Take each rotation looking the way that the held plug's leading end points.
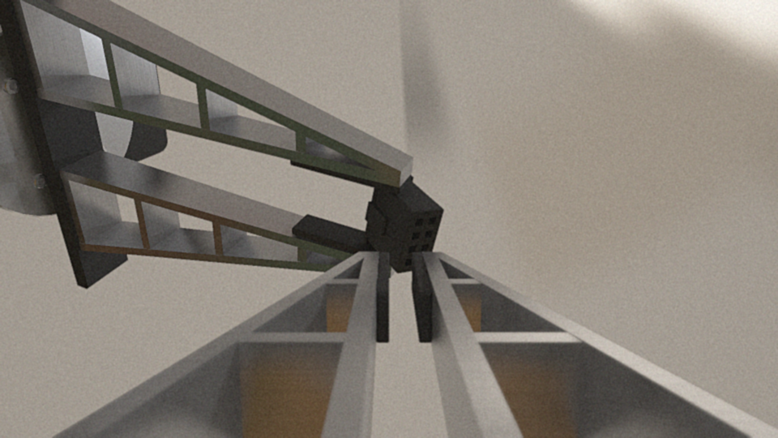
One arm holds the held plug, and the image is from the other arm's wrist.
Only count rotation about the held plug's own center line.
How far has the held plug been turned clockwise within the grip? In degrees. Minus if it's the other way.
-8
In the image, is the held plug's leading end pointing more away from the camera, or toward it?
toward
